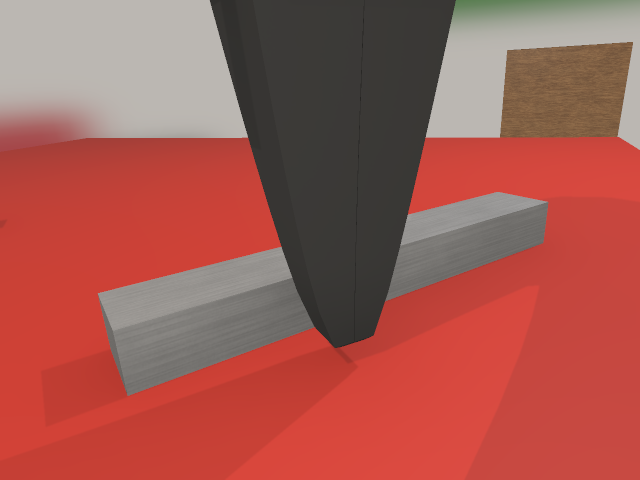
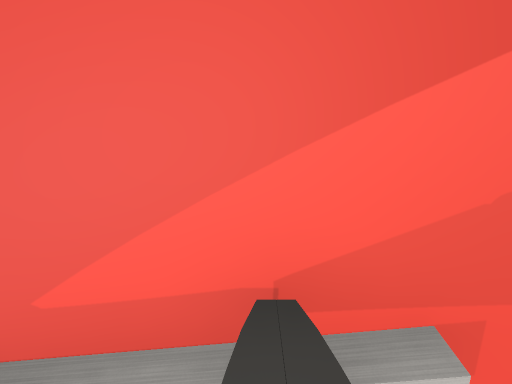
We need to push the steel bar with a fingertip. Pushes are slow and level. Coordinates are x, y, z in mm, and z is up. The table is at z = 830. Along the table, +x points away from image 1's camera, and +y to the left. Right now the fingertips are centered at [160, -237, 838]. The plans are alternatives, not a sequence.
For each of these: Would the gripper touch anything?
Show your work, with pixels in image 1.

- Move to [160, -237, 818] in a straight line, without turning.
Path of the gripper's tip: [343, 335] to [345, 382]
Height above the table: 8 mm to -12 mm
After 8 mm, a finger hits the table at [323, 349].
Answer: Yes.

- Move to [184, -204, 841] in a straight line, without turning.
Path of the gripper's tip: [343, 335] to [256, 299]
Height above the table: 8 mm to 11 mm
After 13 mm, a finger hits the steel bar at [272, 283].
Answer: Yes.
